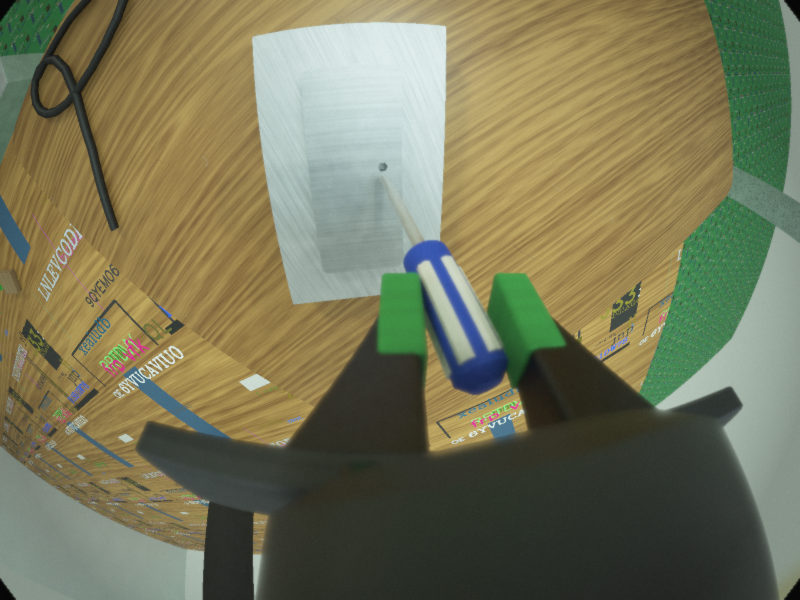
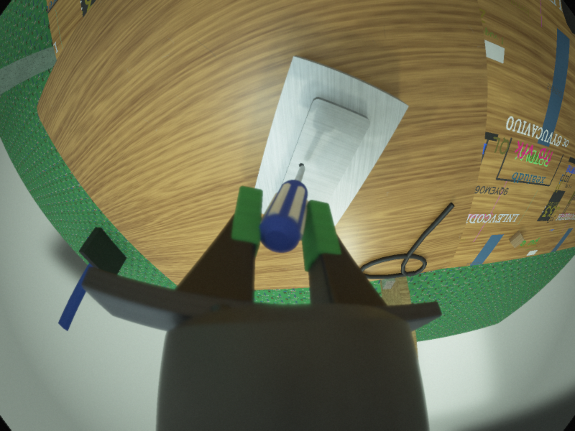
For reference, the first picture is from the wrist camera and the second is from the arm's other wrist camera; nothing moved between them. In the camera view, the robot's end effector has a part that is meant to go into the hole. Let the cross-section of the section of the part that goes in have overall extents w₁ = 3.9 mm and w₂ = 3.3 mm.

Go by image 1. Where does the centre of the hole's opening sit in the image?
(382, 167)
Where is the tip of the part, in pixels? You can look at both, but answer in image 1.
(384, 178)
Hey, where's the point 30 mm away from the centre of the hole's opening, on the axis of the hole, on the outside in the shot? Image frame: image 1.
(394, 184)
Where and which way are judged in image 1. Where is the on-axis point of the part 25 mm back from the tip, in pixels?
(403, 214)
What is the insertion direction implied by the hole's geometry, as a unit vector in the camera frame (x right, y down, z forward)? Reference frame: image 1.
[-0.17, -0.58, 0.80]
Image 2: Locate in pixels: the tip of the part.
(302, 168)
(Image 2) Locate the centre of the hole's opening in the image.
(301, 165)
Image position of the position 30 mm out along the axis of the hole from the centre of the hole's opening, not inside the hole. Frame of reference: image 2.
(297, 191)
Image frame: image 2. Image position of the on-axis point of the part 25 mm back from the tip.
(298, 179)
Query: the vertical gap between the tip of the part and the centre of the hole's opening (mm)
8.2 mm
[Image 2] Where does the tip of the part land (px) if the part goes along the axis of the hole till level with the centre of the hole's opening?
(303, 161)
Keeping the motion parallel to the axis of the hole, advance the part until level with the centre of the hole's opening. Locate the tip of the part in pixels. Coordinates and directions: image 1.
(382, 174)
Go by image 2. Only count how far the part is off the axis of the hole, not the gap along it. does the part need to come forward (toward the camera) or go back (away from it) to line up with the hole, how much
back, 2.9 mm
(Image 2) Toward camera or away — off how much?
2.9 mm toward the camera.
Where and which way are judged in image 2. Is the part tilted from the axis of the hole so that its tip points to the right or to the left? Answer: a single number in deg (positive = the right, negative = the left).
3
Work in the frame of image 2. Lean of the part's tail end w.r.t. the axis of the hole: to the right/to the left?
left
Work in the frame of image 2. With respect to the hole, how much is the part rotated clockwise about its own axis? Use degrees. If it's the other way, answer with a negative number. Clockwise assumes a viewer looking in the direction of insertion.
-1
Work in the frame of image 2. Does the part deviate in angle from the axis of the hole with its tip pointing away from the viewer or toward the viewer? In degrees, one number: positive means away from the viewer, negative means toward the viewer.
17
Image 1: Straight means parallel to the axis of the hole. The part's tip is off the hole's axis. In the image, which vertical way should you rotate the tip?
Down
